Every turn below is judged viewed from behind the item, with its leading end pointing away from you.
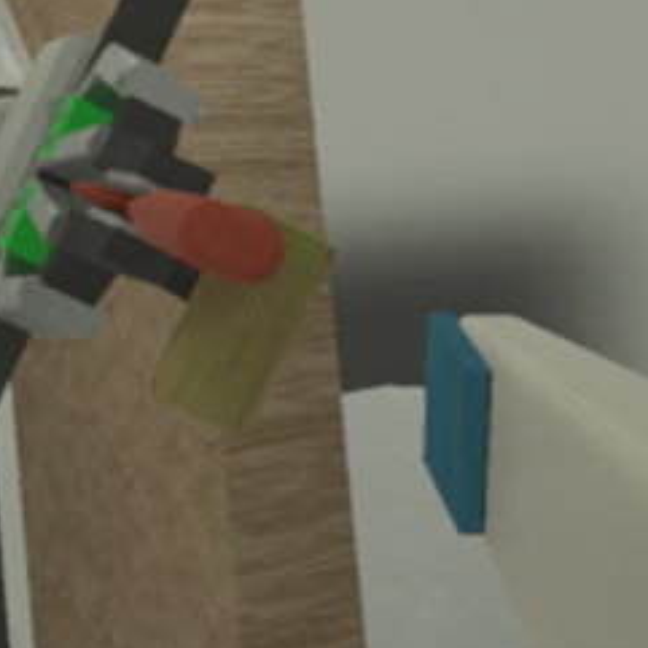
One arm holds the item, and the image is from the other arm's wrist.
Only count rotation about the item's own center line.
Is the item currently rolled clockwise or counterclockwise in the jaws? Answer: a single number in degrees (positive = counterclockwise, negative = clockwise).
-6

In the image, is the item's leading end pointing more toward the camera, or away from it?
Toward

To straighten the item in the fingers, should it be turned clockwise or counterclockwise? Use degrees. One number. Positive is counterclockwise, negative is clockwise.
6
